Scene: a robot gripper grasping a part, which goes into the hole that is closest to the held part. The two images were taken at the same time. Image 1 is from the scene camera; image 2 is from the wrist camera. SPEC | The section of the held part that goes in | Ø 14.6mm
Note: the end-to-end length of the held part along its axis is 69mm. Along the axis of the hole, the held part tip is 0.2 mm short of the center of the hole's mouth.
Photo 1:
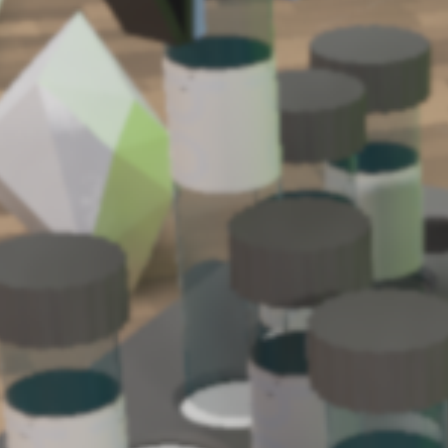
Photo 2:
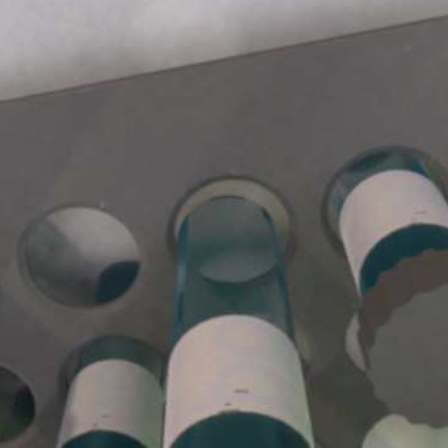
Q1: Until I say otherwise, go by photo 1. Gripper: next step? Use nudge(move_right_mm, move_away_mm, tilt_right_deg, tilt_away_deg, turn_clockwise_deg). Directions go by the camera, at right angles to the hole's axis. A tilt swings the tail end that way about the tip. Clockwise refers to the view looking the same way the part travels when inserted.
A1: nudge(0.2, 0.7, 0, 0, 0)
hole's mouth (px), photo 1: (240, 396)
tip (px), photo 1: (238, 397)
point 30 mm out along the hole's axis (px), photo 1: (229, 200)
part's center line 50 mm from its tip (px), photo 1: (219, 61)
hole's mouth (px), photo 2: (232, 236)
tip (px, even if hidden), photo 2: (227, 239)
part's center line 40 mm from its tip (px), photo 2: (236, 403)
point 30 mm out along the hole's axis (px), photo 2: (240, 348)
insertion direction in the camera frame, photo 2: [0.00, -0.48, 0.88]
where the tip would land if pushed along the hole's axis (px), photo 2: (227, 238)
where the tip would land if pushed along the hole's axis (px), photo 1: (239, 398)
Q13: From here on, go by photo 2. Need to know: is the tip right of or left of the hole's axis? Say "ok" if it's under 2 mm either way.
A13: ok
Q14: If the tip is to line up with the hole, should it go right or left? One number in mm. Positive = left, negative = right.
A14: -1
